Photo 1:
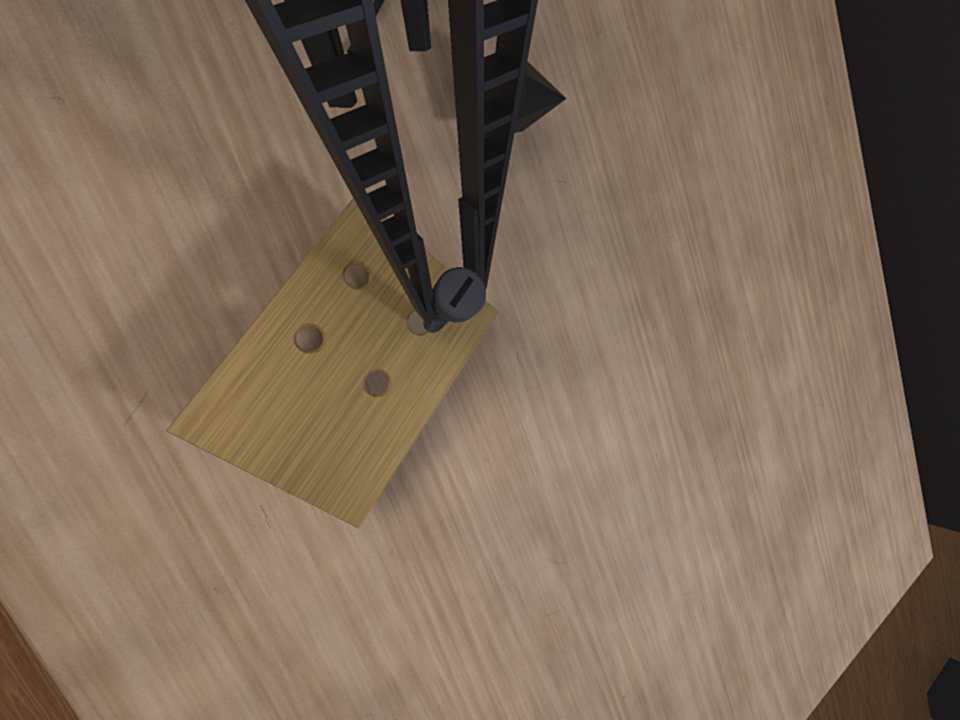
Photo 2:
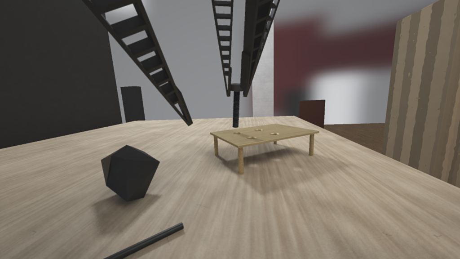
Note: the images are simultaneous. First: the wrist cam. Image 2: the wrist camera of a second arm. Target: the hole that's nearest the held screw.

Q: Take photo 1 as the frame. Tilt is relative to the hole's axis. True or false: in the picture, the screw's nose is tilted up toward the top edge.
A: False
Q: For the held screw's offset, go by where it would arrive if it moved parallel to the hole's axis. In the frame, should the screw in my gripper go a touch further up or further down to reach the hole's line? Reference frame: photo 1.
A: up
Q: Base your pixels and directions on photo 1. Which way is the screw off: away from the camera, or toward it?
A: away
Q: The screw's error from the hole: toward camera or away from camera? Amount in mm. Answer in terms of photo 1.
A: Away from camera, 2.9 mm.
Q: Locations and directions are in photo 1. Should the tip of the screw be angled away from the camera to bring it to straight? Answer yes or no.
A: no
